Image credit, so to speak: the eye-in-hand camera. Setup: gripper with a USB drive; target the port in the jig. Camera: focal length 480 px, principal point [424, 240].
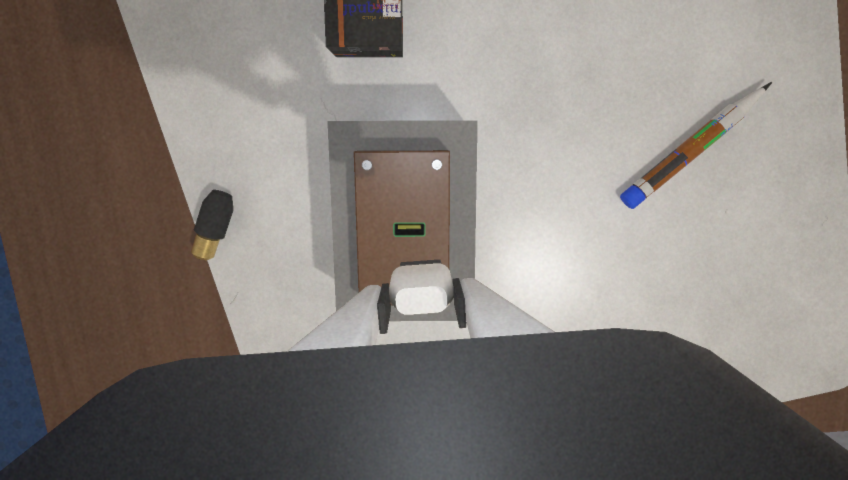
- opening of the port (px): [409, 229]

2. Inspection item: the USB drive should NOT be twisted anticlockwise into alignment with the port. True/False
True
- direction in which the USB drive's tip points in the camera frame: [-0.01, -0.20, 0.98]

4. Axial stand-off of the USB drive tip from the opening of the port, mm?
Hard to tell when looking along the axis: roughly 54 to 75 mm. A look from the side would help.
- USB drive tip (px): [421, 267]
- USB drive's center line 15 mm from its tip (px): [421, 282]
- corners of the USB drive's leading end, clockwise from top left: [400, 261], [440, 259], [441, 273], [401, 276]
